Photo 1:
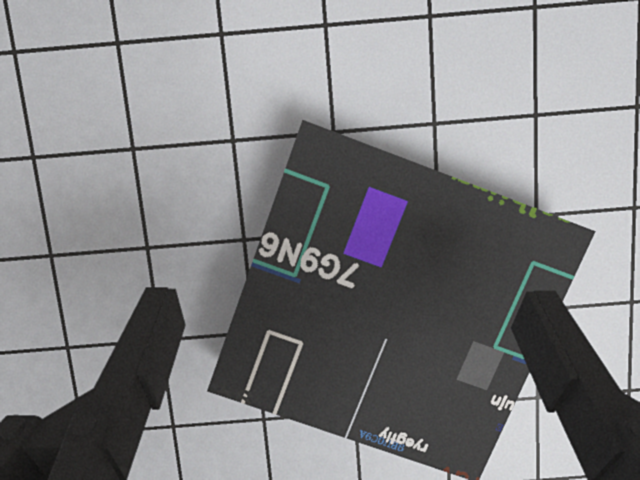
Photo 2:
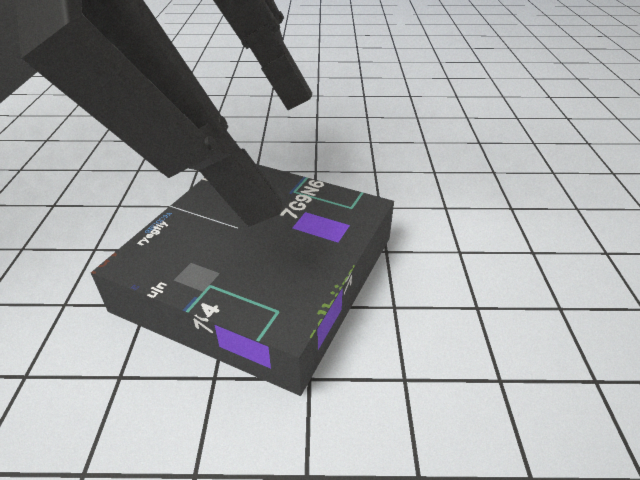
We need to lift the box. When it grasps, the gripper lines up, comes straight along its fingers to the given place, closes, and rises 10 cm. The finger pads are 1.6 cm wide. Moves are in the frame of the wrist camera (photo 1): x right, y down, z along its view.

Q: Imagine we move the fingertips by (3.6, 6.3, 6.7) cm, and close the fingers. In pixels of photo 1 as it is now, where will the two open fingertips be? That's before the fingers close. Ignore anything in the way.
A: (307, 422) and (529, 423)

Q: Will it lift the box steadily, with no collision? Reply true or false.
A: false

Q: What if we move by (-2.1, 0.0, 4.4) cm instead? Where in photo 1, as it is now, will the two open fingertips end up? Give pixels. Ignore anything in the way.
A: (163, 289) and (415, 292)

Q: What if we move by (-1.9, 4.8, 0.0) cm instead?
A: (119, 465) and (455, 467)

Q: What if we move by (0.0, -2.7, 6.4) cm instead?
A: (226, 224) and (453, 226)
